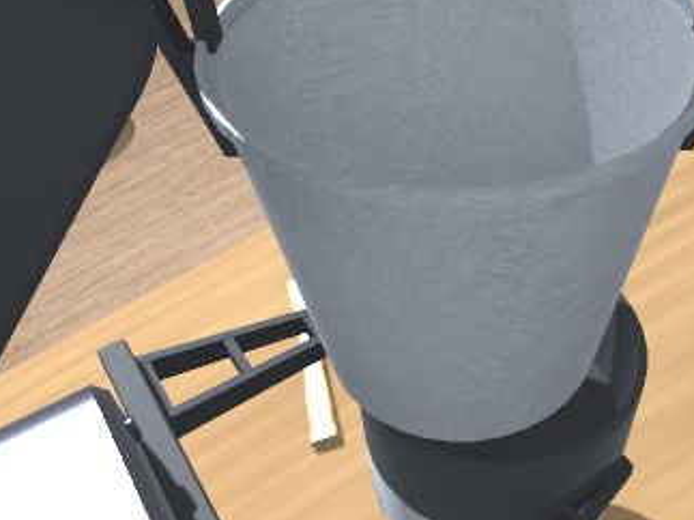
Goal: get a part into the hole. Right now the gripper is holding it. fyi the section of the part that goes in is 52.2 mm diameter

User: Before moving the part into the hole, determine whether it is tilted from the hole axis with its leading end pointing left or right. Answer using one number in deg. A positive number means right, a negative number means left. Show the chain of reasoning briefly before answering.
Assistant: Leading end at (461, 324)
50 mm back along its center line: (458, 105)
If it were straight, that would be at (461, 105)
The difference has a component of 3.2 px left
At about 6.82 px/mm, that's 3.2 / 6.82 = 0.5 mm
Its rear end leans asin(0.5 / 50) = 1° that way, so its leading end points right
So: 1
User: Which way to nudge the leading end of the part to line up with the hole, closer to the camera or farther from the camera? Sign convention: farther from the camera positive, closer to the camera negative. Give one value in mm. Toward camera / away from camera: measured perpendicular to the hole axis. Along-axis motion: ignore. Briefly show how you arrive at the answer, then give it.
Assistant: Leading end at (461, 324), hole at (498, 339)
Gap along the axis ≈ 5.0 mm
Pushed straight in, it lands at (461, 340)
Its miss has a component of 2.3 px closer to the camera
Scale that way ≈ 3.91 px/mm
Offset = 2.3 / 3.91 = 0.6 mm
So: 0.6
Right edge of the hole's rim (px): (636, 344)
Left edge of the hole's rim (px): (362, 334)
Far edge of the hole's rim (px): (499, 244)
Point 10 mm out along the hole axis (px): (500, 306)
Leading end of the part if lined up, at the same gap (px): (499, 323)
